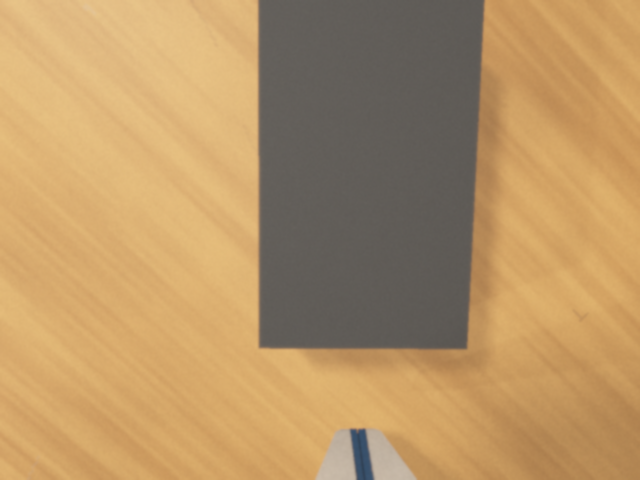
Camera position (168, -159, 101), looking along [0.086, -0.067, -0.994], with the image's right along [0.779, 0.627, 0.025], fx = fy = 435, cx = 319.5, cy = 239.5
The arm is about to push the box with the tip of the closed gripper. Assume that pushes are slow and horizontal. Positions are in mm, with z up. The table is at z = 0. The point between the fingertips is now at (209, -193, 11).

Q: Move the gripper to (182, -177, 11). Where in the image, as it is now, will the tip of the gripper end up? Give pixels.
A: (309, 304)

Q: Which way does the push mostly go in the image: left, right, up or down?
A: up

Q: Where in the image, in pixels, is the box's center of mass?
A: (361, 179)

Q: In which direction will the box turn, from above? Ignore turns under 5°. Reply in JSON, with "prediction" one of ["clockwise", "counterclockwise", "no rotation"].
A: {"prediction": "clockwise"}
